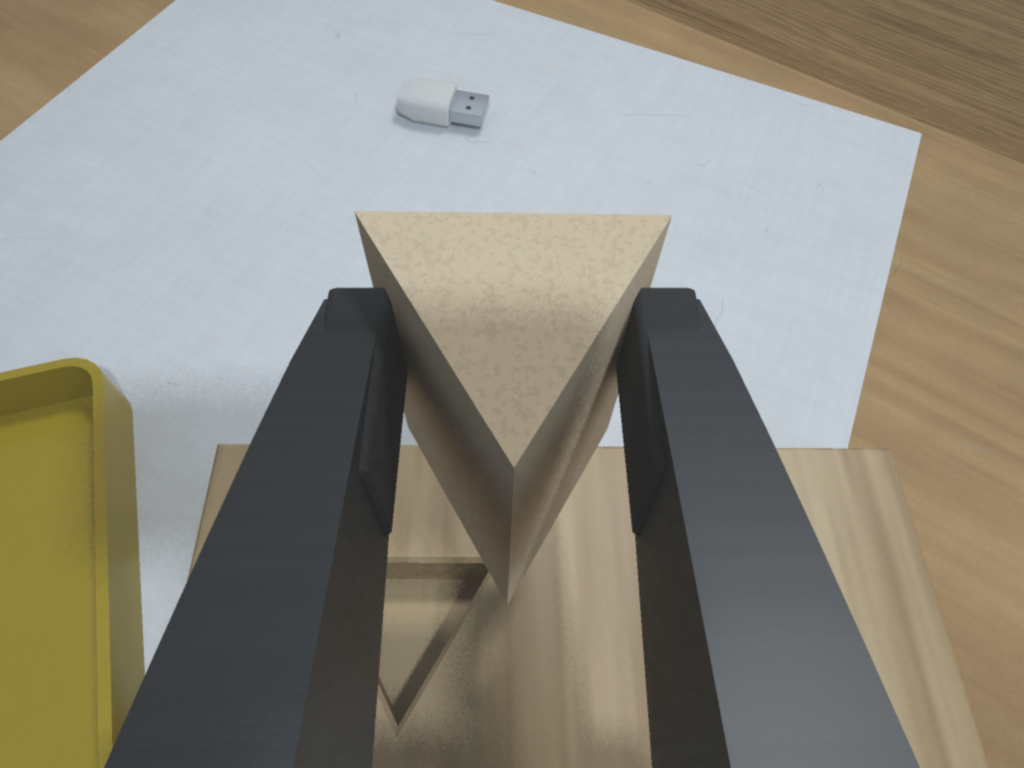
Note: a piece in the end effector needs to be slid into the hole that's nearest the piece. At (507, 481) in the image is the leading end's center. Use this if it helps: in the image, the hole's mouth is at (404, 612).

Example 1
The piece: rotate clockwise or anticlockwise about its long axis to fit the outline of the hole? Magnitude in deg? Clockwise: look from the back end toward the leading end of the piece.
anticlockwise, 1°

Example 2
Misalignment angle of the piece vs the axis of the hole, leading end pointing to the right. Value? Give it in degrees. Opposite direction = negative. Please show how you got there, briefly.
Leading end at (507, 481)
50 mm back along its center line: (513, 303)
If it were straight, that would be at (522, 304)
The difference has a component of 9.3 px to the left
At about 9.29 px/mm, that's 9.3 / 9.29 = 1.0 mm
Its back end leans asin(1.0 / 50) = 1° that way, so its leading end points to the right
Answer: 1

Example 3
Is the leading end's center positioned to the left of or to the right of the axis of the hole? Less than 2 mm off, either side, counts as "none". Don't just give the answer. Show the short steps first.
Leading end at (507, 481), hole at (404, 612)
Gap along the axis ≈ 41.2 mm
Pushed straight in, it lands at (501, 552)
Its miss has a component of 94.5 px to the right
Scale that way ≈ 4.65 px/mm
Offset = 94.5 / 4.65 = 20.3 mm
Answer: right

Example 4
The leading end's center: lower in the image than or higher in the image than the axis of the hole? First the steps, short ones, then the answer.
Leading end at (507, 481), hole at (404, 612)
Gap along the axis ≈ 41.2 mm
Pushed straight in, it lands at (501, 552)
Its miss has a component of 60.4 px toward the top of the picture
Scale that way ≈ 4.68 px/mm
Offset = 60.4 / 4.68 = 12.9 mm
Answer: higher

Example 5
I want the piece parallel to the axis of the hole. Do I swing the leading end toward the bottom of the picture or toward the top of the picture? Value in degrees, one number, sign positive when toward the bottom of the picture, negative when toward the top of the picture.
0
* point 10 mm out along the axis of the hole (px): (400, 601)
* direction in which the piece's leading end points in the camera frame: [-0.02, 0.50, 0.86]
